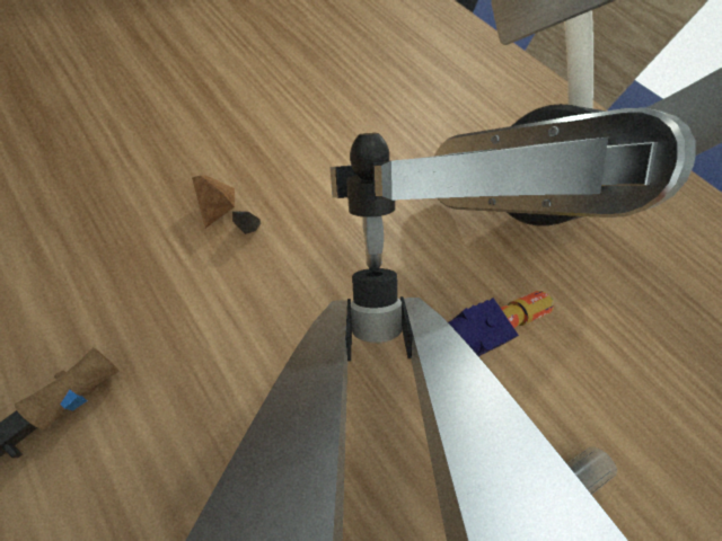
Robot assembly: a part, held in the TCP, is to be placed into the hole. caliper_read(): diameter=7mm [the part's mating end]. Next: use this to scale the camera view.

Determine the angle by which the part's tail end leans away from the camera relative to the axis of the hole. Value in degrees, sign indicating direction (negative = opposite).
-11.2

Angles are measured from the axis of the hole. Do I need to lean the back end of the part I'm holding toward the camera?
No.

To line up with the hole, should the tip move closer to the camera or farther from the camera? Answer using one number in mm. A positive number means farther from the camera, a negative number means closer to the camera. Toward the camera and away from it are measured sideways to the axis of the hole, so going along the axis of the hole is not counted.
-2
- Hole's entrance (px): (374, 274)
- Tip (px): (374, 269)
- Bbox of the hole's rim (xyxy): [365, 271, 383, 276]
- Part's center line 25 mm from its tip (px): (372, 215)
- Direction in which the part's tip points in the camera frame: [0.06, 0.89, 0.46]
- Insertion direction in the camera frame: [0.06, 0.96, 0.28]
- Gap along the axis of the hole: 1 mm
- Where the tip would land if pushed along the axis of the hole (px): (374, 272)
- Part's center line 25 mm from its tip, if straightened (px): (371, 212)
